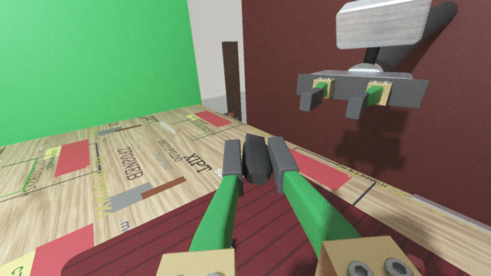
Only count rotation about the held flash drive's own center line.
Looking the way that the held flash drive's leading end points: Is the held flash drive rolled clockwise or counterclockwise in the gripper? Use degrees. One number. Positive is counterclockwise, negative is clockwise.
-16
